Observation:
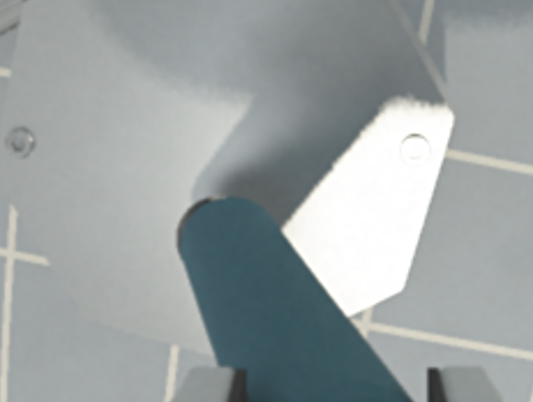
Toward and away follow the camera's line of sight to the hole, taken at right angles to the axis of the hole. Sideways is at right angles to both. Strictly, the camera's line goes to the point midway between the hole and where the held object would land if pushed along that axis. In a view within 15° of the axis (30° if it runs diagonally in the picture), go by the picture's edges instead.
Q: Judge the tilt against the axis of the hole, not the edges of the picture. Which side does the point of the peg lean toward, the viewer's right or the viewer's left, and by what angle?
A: The viewer's left, 14°
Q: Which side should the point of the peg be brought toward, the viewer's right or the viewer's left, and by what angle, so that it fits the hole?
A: The viewer's right, 14°
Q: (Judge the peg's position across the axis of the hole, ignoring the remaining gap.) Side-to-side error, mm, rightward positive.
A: 1.5 mm
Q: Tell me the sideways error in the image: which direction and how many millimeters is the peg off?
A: Right, 1.5 mm
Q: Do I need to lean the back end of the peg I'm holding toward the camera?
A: No.
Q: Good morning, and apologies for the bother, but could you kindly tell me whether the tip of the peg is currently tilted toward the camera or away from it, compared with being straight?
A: Away
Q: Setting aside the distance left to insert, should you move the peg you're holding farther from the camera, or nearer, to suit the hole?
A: Farther
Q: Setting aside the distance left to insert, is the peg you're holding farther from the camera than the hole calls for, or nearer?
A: Nearer
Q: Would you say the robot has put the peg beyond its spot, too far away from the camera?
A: No
